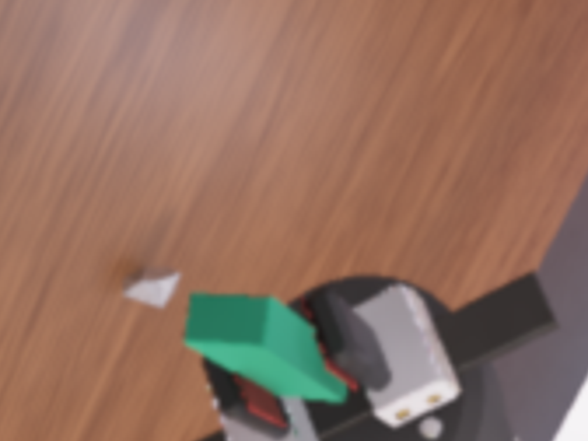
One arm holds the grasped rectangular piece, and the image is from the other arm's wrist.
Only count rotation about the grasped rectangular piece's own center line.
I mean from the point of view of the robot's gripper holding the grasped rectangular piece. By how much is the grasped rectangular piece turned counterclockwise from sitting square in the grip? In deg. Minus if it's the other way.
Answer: +31
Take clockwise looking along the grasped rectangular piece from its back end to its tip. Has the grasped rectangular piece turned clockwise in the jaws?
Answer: no
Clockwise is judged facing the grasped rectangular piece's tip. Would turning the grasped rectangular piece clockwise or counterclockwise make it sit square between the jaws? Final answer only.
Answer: counterclockwise
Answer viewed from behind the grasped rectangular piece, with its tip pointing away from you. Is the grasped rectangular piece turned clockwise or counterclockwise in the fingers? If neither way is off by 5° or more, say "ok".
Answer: counterclockwise
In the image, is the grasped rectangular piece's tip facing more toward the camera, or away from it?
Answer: toward
